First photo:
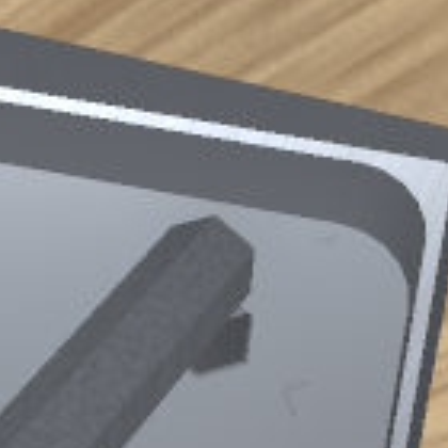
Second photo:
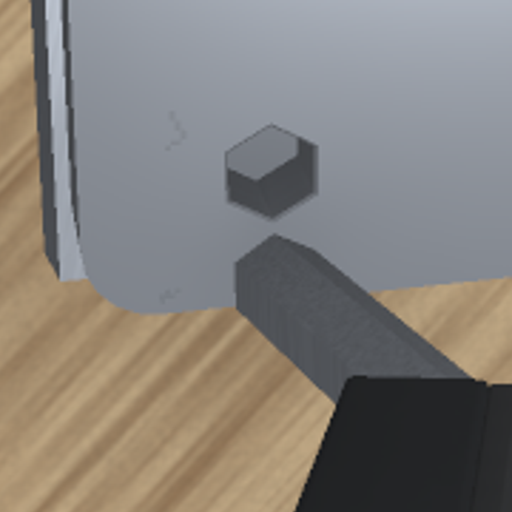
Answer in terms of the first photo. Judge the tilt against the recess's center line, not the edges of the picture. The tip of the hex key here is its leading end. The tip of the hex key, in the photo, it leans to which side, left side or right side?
right
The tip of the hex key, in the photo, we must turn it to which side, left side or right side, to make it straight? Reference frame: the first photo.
left
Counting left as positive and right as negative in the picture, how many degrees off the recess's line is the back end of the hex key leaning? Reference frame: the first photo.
10°
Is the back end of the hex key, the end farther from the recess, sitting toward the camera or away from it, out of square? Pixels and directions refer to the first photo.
Away from it
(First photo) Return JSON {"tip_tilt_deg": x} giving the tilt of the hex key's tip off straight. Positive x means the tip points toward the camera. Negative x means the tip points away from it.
{"tip_tilt_deg": 6}
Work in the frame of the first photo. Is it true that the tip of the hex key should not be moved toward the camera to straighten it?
Yes
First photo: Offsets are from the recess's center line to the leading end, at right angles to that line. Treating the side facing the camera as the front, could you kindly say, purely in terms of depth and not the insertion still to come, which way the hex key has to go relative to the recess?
Toward the back
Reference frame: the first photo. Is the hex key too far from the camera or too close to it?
Too close to the camera, by 7.1 mm.
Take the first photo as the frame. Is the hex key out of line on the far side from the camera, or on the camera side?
On the camera side, 7.1 mm.
